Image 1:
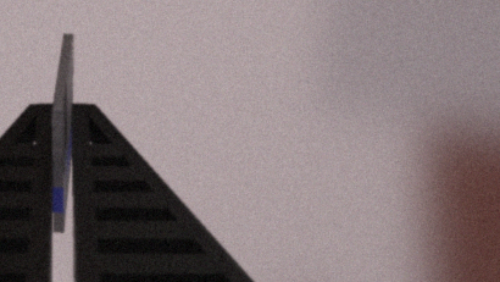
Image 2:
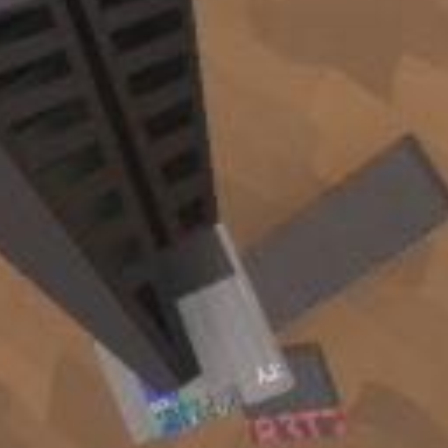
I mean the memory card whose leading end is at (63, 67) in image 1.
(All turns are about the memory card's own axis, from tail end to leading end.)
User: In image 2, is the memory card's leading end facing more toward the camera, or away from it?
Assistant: toward
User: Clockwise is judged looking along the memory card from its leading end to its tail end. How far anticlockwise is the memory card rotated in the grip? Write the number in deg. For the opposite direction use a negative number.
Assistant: -5
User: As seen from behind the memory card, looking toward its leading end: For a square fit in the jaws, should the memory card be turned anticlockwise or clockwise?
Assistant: clockwise
